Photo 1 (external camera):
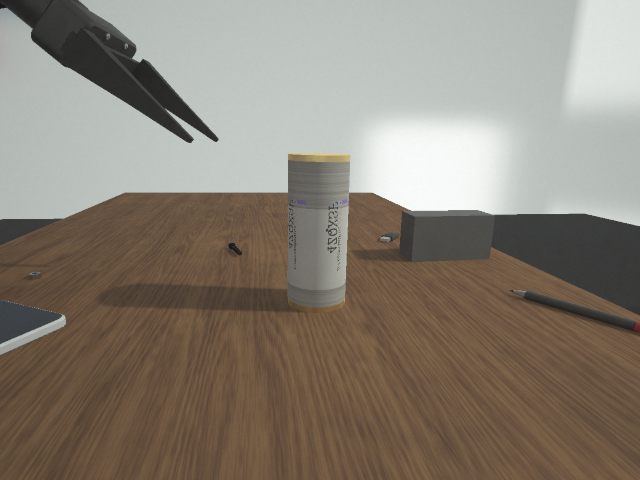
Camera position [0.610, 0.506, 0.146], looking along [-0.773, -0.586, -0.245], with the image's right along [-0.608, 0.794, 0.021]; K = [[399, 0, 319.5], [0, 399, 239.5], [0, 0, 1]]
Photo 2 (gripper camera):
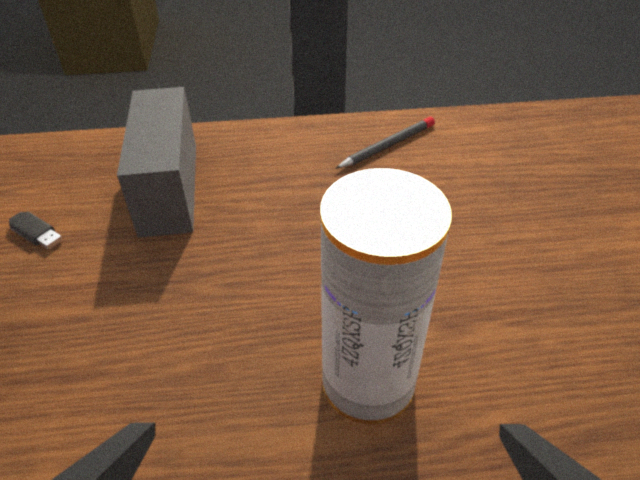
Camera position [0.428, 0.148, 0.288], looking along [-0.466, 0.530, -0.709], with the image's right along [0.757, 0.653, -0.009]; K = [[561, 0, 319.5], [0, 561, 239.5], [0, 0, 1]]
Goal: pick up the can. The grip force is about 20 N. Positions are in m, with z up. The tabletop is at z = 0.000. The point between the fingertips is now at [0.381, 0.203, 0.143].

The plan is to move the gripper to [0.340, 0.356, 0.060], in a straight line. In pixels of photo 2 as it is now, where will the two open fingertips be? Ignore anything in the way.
[363, 254] and [533, 254]

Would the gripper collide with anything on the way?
Yes

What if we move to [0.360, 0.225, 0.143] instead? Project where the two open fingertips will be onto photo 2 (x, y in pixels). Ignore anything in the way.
[171, 336] and [472, 336]

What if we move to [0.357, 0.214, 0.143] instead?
[135, 351] and [443, 352]

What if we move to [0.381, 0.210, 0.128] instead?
[187, 432] and [501, 433]

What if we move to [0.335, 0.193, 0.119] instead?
[60, 397] and [342, 398]

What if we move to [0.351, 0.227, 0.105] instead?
[179, 379] and [434, 380]

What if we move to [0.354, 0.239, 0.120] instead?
[204, 337] and [465, 337]

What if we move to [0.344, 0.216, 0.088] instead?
[154, 410] and [396, 411]
